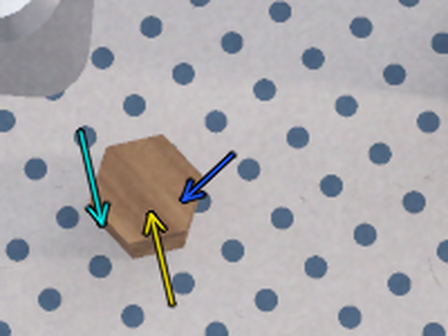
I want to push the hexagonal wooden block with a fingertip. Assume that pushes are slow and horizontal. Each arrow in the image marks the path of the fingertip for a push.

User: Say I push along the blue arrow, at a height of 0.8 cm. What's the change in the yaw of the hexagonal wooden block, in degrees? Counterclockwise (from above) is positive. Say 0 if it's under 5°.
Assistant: -25
